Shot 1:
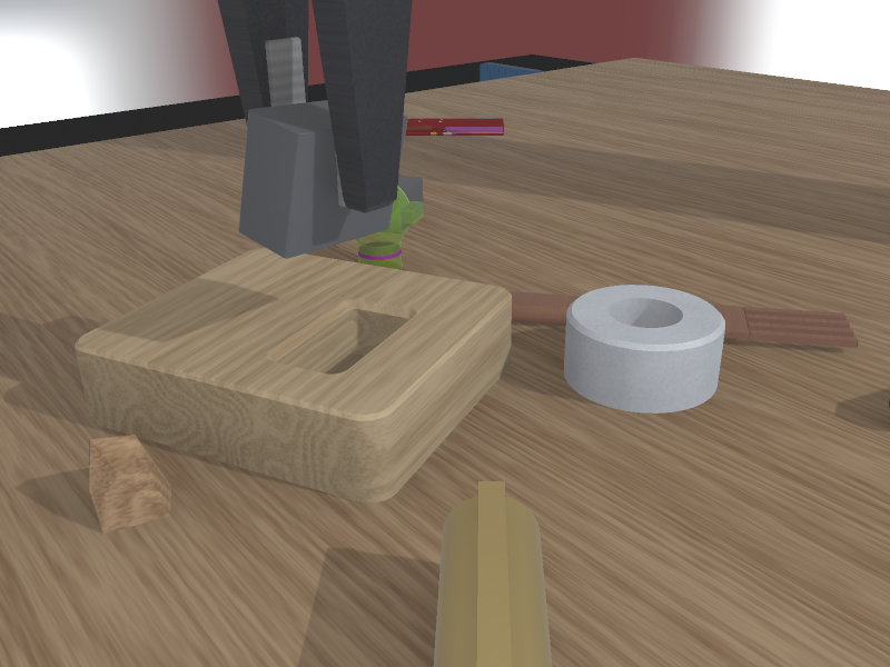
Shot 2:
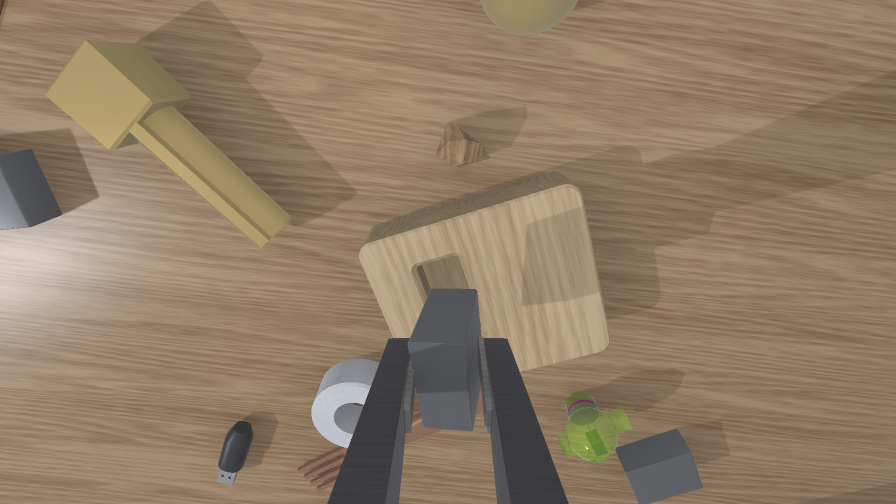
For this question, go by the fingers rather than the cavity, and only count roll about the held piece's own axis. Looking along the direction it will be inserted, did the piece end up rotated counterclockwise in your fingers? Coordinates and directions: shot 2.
Yes
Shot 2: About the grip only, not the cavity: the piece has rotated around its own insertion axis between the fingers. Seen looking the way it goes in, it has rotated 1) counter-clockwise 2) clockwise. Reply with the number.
1
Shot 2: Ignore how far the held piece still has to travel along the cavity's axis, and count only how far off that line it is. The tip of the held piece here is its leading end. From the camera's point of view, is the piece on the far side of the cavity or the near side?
The near side
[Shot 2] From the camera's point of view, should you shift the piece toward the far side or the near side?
The far side
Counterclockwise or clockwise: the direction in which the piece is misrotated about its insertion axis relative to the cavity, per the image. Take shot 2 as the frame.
clockwise
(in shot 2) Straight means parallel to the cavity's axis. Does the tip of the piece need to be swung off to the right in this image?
No.
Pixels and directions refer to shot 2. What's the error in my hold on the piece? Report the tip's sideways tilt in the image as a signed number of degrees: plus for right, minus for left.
11°
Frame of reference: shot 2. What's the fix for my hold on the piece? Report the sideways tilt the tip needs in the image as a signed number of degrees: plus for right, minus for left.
-11°
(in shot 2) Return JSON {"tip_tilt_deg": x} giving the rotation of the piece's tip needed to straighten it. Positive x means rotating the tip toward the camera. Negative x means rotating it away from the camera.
{"tip_tilt_deg": -5}
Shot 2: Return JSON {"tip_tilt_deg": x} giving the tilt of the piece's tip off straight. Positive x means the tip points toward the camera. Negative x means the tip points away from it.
{"tip_tilt_deg": 5}
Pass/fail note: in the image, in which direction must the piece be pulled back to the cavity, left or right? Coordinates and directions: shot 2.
Left
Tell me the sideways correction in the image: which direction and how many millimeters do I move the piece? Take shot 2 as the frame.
Left, 3 mm
